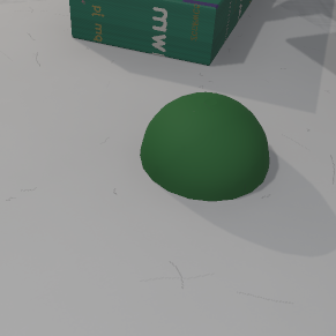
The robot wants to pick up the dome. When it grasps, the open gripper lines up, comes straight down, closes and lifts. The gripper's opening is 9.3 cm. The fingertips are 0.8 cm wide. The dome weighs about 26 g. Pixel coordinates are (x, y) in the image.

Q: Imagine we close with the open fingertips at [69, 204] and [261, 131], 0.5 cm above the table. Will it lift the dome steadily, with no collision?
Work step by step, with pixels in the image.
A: Way in: clear.
The fingers overlap it by 2.3 cm from their tips.
Width at the pads: 5.3 cm
Once gripped, the pads press on it about 15° from head-on.
Weight: about 26 g
Center of mass: [206, 136], 0.3 cm horizontally from the middle of where it's gripped
The pads can hold that.
Answer: Yes.
